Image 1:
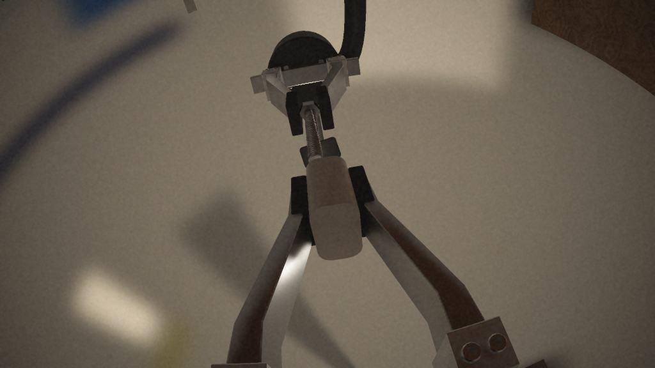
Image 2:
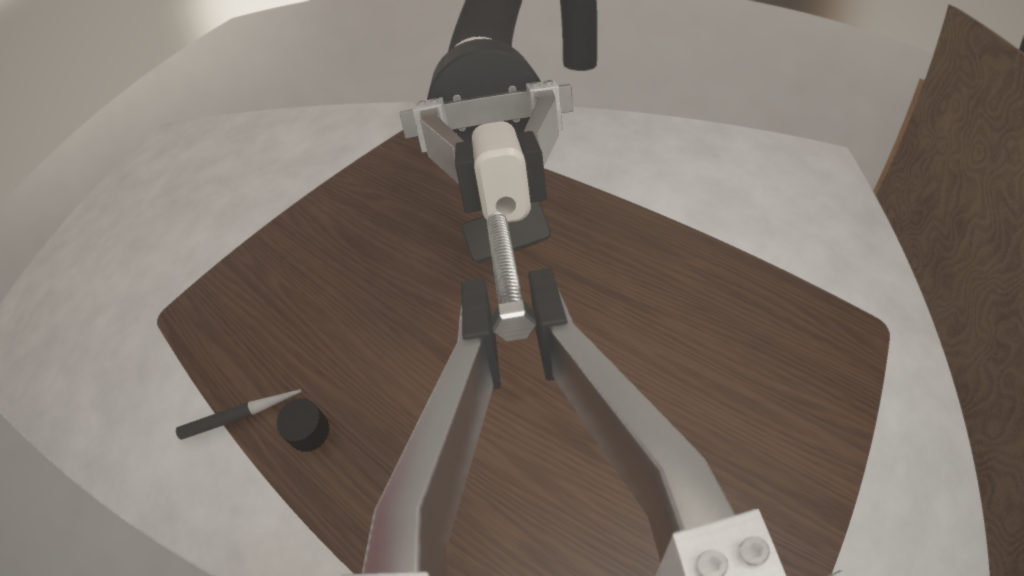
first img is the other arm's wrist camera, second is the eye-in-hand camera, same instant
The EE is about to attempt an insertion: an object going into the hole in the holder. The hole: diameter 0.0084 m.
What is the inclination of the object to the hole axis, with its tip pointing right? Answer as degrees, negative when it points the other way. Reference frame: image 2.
0
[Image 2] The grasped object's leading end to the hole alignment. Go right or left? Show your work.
Tip at [496, 219], hole at [505, 205]
Gap along the axis ≈ 11.3 mm
Pushed straight in, it lands at [494, 206]
Its miss has a component of 11.2 px left
Scale that way ≈ 2.46 px/mm
Offset = 11.2 / 2.46 = 4.6 mm
So: right
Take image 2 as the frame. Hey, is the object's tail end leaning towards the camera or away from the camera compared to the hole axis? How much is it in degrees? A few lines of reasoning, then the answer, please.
Tip at [496, 219]
50 mm back along its center line: [512, 316]
If it were straight, that would be at [509, 302]
The difference has a component of 15.1 px away from the camera
At about 2.49 px/mm, that's 15.1 / 2.49 = 6.1 mm
Its tail end leans asin(6.1 / 50) = 7° that way, so its tip points towards the camera
So: 7° away
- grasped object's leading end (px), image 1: [316, 160]
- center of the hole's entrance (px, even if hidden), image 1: [326, 170]
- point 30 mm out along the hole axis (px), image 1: [321, 141]
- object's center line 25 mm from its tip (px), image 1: [312, 134]
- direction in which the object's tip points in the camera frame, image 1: [0.10, 0.69, -0.72]
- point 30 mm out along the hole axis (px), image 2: [513, 245]
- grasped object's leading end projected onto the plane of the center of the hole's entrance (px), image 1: [317, 173]
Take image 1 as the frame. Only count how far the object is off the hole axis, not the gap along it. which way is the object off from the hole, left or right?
left
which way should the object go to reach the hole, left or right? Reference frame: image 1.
right
